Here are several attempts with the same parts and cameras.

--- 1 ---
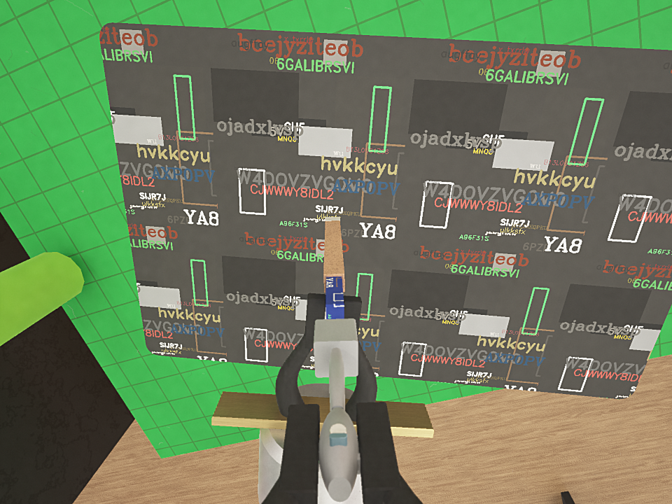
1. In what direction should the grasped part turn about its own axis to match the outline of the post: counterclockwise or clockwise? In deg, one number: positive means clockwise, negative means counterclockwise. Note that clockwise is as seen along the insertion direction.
0
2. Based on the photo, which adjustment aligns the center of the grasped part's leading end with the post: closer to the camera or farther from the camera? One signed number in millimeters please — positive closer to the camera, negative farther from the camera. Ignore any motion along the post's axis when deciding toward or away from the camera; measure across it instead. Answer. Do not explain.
0.0
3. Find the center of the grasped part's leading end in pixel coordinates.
(335, 335)
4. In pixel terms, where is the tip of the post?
(335, 312)

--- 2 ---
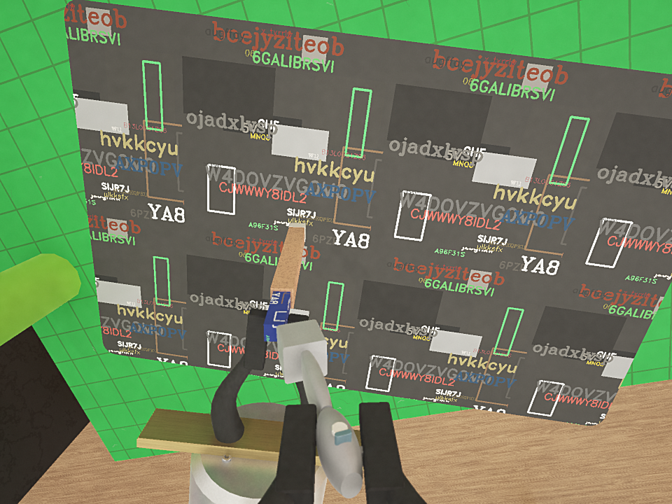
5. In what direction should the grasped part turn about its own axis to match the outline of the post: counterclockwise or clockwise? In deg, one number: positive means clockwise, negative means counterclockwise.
3
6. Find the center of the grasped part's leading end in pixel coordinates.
(297, 339)
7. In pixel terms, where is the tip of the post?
(274, 333)

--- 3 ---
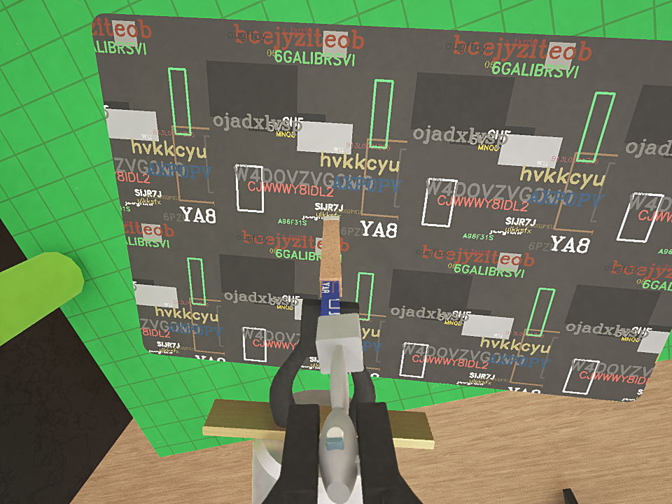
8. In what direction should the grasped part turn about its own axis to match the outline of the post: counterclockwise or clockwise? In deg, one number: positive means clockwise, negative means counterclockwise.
5
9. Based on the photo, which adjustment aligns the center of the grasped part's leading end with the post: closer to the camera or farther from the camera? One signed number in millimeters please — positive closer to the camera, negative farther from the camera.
-0.7
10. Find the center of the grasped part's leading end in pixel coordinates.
(340, 330)
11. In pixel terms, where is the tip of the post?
(330, 320)

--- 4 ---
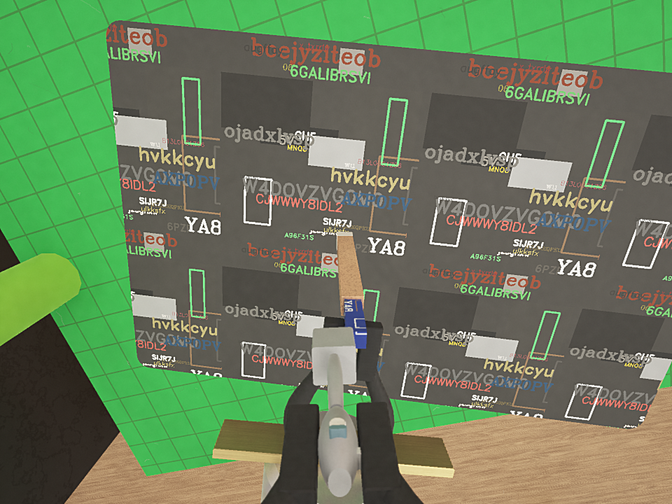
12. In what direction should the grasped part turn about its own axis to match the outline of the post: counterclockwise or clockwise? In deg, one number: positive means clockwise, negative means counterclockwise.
2
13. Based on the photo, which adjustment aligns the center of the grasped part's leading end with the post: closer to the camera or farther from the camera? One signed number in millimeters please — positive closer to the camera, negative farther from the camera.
1.1
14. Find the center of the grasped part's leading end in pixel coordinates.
(333, 345)
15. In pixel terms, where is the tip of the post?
(356, 340)
